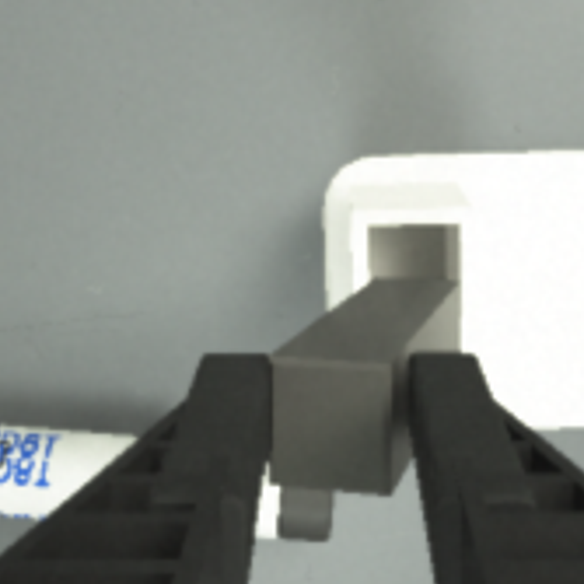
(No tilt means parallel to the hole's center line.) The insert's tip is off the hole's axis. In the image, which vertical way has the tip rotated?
Down
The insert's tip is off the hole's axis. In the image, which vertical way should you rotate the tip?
Up
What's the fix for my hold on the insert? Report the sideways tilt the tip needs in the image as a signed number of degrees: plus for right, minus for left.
-13.8°
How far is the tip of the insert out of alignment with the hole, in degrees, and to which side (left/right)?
13.8 degrees, right
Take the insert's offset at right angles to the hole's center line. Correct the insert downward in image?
No
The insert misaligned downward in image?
Yes
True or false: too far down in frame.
True
